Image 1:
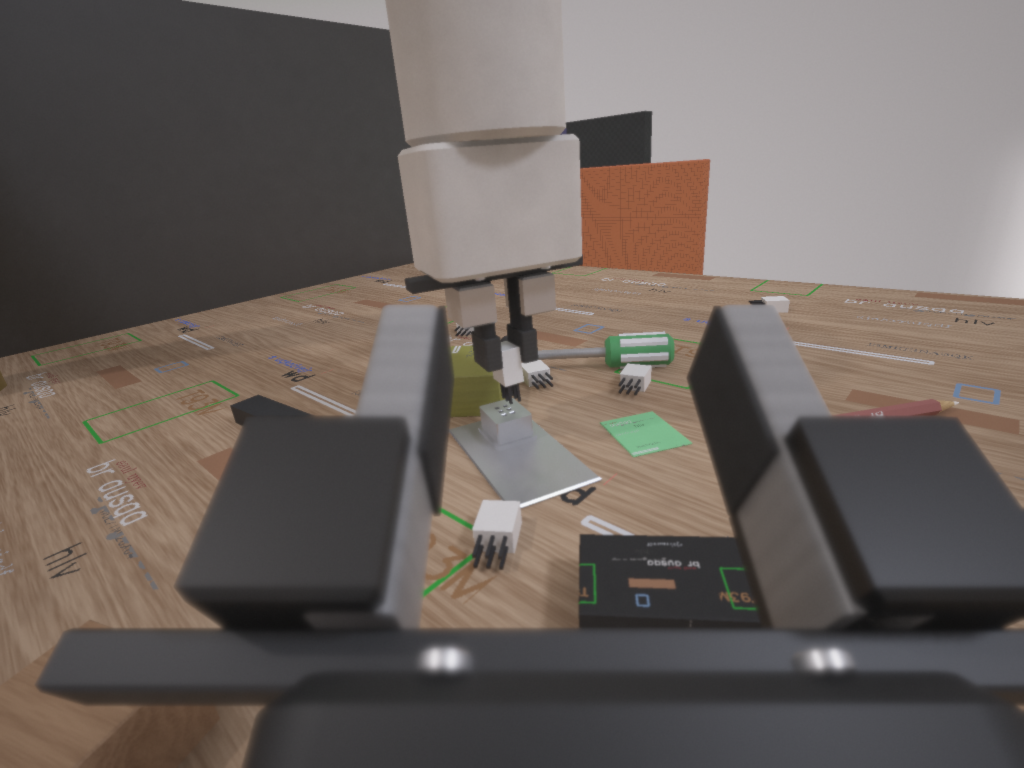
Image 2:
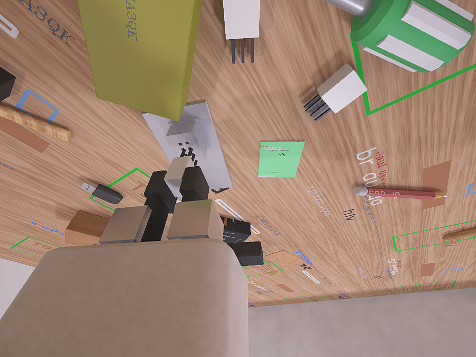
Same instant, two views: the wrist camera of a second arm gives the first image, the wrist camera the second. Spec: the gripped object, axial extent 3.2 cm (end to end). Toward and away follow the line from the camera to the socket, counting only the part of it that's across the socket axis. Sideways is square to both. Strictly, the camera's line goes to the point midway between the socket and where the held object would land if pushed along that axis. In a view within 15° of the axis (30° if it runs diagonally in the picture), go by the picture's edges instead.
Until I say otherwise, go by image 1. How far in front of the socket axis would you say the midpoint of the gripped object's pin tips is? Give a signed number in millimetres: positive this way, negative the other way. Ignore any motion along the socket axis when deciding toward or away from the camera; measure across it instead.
-0.6
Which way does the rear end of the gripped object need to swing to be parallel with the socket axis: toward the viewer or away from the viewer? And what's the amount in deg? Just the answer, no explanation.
Toward, 2 degrees
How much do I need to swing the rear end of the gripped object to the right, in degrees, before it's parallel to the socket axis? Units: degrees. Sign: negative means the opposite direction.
+3
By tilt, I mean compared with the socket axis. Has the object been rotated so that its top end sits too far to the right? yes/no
no
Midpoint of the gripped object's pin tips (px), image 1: (511, 399)
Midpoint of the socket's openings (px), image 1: (504, 410)
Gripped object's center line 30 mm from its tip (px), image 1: (503, 348)
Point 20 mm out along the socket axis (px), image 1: (501, 377)
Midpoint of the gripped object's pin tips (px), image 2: (190, 155)
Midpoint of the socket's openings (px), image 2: (186, 149)
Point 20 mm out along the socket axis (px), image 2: (180, 168)
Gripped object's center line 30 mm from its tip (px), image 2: (178, 186)
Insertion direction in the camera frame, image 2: [0.03, -0.74, 0.67]
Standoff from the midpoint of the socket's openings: 6.0 mm
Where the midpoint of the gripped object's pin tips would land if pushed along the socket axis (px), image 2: (192, 149)
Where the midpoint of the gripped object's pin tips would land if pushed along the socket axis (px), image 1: (512, 409)
